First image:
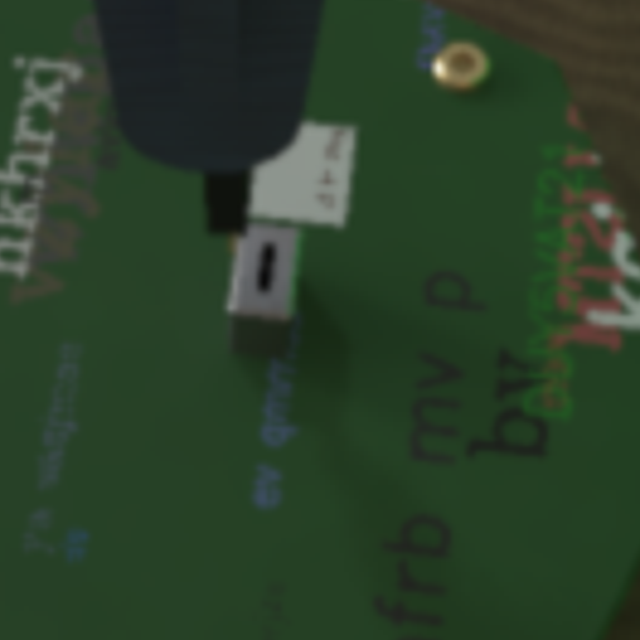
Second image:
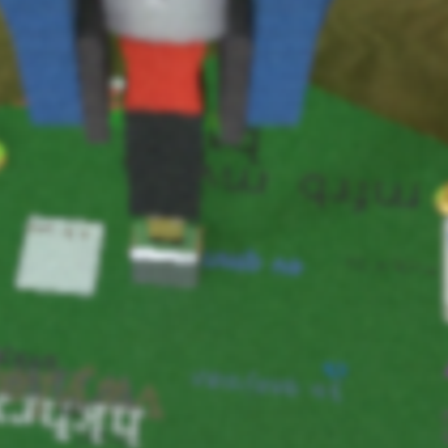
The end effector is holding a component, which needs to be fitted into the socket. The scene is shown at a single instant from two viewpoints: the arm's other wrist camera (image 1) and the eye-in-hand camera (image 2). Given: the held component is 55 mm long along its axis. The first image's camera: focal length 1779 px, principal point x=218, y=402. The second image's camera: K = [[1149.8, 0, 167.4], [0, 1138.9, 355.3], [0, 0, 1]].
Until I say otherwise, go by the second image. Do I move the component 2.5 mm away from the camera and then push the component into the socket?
Not yet. Tilt the component's rear end 2 deg away from the camera, pivoting on its tip. Then make that move, and slide it straight in.
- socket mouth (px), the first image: x=266, y=267
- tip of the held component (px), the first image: x=235, y=233
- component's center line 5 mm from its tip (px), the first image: x=233, y=198
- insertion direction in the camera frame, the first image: [0.00, 0.42, 0.91]
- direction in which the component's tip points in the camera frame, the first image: [0.03, 0.43, 0.90]
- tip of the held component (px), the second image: x=165, y=235
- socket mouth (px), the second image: x=166, y=239
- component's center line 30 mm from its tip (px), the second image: x=164, y=82
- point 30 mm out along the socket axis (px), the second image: x=166, y=85
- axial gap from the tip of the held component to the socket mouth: 5.1 mm
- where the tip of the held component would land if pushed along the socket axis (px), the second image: x=165, y=256
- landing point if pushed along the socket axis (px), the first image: x=234, y=265
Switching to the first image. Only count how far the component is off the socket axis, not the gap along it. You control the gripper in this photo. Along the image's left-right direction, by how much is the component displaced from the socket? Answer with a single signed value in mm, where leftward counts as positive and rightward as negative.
+2.5 mm
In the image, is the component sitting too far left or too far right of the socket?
Left
